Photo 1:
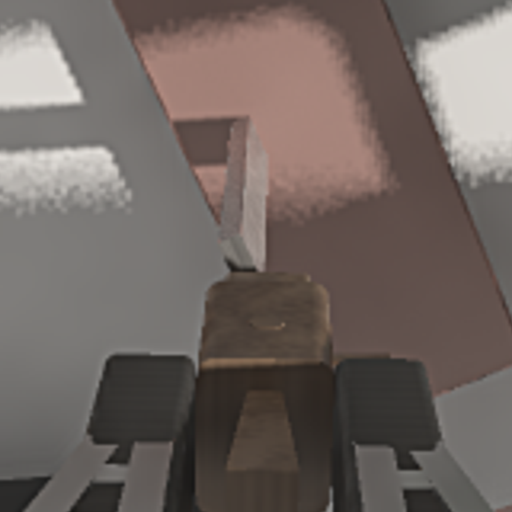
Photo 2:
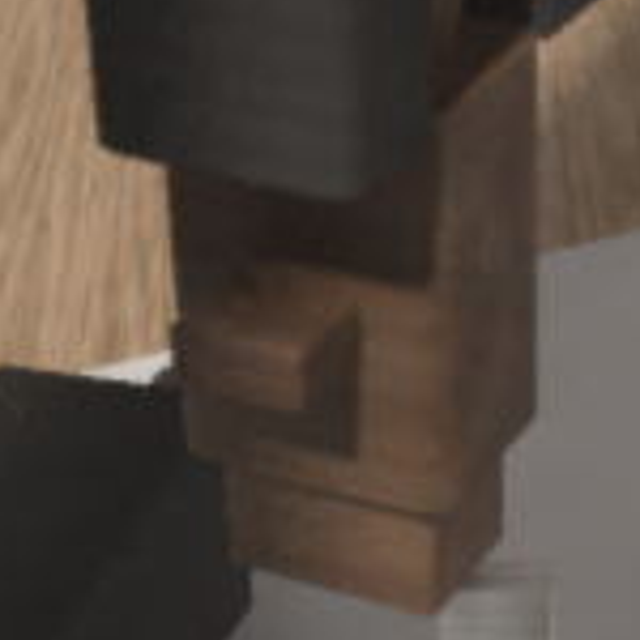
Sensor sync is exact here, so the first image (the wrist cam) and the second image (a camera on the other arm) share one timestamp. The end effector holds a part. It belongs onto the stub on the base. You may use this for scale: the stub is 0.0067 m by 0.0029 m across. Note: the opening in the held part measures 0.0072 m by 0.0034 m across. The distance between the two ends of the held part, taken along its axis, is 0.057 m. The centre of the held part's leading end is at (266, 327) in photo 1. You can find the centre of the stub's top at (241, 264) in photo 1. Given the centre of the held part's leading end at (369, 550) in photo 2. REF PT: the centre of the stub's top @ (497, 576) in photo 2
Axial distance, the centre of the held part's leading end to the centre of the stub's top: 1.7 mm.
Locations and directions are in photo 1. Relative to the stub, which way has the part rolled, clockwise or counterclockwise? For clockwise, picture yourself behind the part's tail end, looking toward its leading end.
clockwise
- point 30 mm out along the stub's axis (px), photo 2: (499, 102)
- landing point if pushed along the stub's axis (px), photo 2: (370, 575)
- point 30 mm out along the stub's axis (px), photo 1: (234, 359)
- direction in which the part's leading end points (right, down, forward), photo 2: [-0.01, 0.87, 0.49]
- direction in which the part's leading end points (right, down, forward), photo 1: [0.01, -0.45, 0.89]
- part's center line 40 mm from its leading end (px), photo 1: (263, 480)
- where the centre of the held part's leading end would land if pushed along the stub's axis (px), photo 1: (267, 322)

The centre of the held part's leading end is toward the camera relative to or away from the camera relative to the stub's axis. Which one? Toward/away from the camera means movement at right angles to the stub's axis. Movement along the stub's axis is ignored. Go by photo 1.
away

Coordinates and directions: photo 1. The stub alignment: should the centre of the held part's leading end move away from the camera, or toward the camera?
toward
